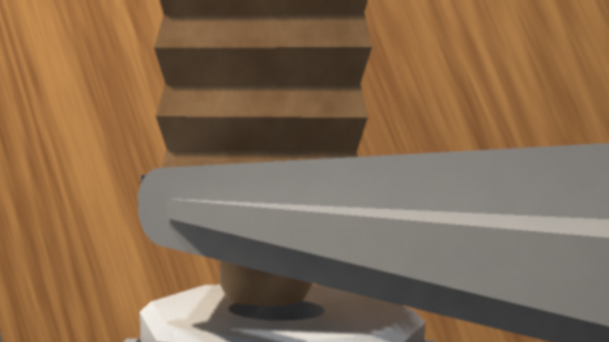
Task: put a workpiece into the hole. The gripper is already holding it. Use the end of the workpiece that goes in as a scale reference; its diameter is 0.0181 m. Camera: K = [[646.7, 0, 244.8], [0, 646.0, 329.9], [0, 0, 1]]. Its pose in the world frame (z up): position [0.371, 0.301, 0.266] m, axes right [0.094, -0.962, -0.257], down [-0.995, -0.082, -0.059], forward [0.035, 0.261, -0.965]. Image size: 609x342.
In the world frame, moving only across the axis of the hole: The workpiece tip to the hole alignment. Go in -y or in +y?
-y
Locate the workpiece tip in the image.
(265, 297)
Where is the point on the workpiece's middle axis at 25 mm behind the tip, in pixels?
(267, 165)
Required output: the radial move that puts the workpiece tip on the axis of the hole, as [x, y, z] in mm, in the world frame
[0.5, -2.0, -1.5]
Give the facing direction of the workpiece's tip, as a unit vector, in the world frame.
[-0.95, 0.00, -0.31]
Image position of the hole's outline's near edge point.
(276, 320)
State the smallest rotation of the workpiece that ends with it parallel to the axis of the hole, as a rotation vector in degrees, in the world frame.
[0, 0, 0]
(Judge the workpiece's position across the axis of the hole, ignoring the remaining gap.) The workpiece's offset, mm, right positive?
-2 mm
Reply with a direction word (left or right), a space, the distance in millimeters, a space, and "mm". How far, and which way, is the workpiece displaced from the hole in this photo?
left 2 mm
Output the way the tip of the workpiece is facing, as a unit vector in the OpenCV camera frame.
[-0.01, 0.97, 0.26]
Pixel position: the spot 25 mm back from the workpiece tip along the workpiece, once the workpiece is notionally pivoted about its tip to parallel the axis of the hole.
(267, 165)
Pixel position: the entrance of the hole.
(276, 308)
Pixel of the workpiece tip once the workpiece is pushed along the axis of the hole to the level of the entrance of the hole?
(265, 309)
